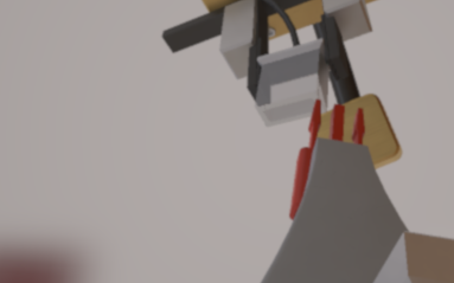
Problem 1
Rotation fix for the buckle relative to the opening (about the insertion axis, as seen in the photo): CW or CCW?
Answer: CCW

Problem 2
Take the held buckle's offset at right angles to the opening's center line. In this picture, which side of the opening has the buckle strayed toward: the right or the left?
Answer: It has strayed toward the right.

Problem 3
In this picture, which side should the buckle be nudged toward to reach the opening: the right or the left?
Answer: It should be nudged toward the left.

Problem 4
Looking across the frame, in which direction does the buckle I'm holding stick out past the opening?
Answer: To the right.

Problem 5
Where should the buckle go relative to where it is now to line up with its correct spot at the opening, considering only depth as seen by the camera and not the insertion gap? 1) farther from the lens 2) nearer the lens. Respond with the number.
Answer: 1

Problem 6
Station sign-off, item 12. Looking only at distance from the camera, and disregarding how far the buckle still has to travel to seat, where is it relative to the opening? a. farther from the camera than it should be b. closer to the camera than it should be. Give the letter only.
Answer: b
